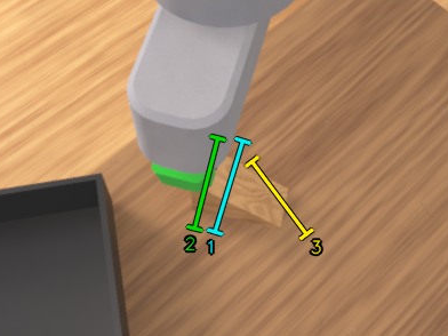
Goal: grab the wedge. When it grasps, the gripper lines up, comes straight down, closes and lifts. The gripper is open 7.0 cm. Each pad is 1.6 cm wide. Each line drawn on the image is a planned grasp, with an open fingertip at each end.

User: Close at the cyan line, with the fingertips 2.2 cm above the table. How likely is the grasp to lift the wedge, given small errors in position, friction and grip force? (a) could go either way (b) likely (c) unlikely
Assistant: b
